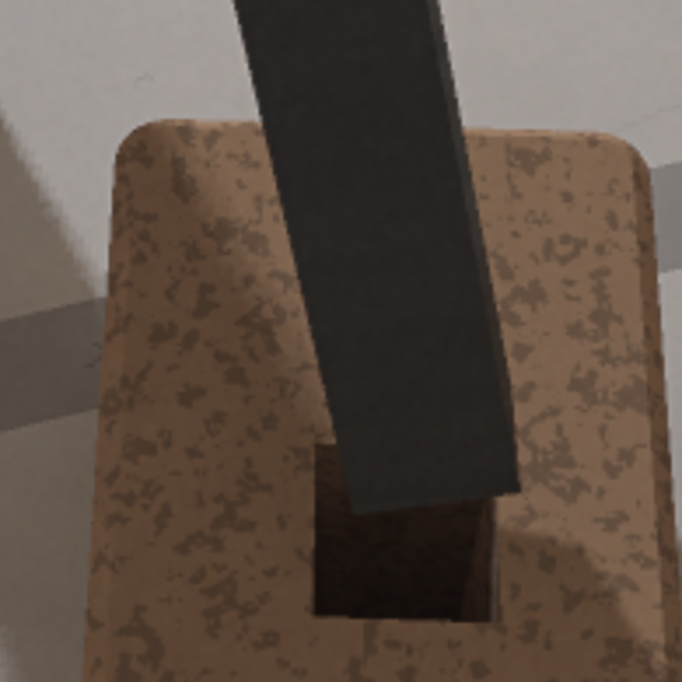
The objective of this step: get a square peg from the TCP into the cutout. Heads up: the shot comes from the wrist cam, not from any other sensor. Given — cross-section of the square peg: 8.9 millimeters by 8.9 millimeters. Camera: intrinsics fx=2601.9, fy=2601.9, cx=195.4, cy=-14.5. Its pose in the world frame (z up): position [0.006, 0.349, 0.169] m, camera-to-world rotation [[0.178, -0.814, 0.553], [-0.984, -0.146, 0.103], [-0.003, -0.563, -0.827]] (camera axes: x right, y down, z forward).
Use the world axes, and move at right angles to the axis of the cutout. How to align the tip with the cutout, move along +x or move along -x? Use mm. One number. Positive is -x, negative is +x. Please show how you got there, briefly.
Move right ≈ -0.7 mm, along [-0.03, -1.00, 0.00]
Move farther from the camera ≈ -2.8 mm, along [1.00, -0.03, 0.00]
x: -0.7 × -0.03 + -2.8 × 1.0 = -2.8 mm
=> +2.8
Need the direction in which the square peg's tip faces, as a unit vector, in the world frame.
[-0.39, -0.28, -0.88]
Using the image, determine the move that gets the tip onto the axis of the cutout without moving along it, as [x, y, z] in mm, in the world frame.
[-2.8, 0.8, 0.0]
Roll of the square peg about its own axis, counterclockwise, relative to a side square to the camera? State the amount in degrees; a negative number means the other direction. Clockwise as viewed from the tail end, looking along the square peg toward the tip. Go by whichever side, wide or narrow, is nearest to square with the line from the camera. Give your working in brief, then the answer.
Across its tip, its midline runs from (352, 459) to (516, 438)
Square to the camera, that would run from (353, 464) to (515, 432)
So it's rolled about 6° clockwise
=> -6
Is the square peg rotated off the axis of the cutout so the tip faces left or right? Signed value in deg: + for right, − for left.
+17
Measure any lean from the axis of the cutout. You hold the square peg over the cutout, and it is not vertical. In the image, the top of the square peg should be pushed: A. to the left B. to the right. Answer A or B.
B
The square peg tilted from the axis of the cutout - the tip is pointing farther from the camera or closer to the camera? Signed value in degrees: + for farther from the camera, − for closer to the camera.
-24
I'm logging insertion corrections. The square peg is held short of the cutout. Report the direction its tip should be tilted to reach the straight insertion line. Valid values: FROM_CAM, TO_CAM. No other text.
FROM_CAM
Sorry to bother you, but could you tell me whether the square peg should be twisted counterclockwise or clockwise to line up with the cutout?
Clockwise
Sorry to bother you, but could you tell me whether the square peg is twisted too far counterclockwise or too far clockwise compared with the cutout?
Counterclockwise
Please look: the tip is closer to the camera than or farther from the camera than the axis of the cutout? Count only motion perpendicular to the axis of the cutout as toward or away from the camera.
Farther
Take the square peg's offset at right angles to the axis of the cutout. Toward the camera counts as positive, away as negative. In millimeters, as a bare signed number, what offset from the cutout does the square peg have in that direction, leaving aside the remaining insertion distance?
-2.8
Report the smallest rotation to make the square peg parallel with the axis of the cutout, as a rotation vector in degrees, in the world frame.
[17, -23, 0]
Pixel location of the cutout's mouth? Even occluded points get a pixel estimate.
(406, 531)
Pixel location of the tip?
(434, 448)
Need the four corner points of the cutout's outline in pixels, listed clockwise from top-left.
(315, 443), (496, 448), (501, 623), (313, 617)
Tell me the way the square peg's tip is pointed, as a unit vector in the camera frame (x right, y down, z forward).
[0.21, 0.85, 0.48]
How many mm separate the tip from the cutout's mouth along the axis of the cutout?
5.2 mm
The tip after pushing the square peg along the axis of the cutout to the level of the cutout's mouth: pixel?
(427, 487)
